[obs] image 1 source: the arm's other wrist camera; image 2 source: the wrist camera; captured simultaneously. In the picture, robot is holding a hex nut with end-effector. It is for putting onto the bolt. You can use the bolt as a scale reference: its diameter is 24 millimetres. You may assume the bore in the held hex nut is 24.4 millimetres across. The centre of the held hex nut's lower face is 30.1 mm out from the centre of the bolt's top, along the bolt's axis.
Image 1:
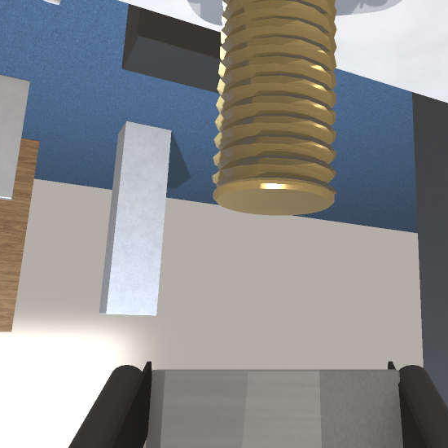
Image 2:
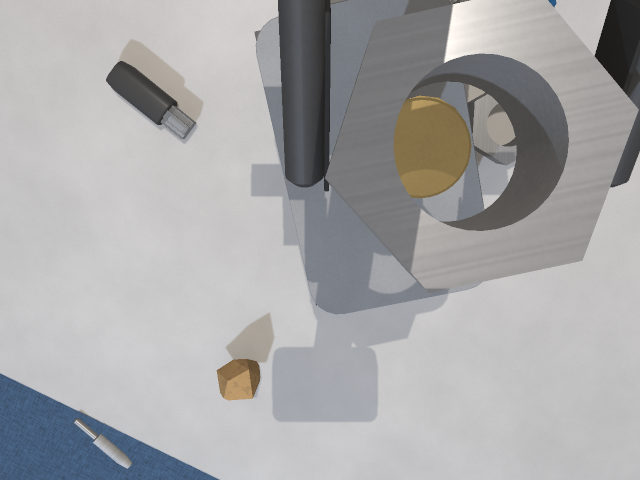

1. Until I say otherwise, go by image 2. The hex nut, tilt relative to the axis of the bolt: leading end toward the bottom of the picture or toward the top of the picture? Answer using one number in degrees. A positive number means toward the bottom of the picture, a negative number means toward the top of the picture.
5
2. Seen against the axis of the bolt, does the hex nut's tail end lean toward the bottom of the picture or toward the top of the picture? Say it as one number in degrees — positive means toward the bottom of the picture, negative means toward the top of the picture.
-5
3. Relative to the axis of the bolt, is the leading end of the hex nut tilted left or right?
left
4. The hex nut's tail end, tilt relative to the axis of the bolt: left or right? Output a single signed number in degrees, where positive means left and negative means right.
-2
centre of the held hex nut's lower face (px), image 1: (268, 369)
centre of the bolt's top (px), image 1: (273, 203)
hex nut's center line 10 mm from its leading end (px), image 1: (268, 432)
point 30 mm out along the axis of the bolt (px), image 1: (268, 369)
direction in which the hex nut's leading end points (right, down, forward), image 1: [0.00, -0.95, 0.32]
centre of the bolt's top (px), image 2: (421, 148)
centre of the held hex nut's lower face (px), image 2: (447, 152)
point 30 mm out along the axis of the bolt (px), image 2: (447, 153)
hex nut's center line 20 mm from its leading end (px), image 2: (480, 143)
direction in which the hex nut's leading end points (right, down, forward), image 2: [0.00, -0.10, 1.00]
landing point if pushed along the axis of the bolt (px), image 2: (421, 148)
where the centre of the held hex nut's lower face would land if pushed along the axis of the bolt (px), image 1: (273, 203)
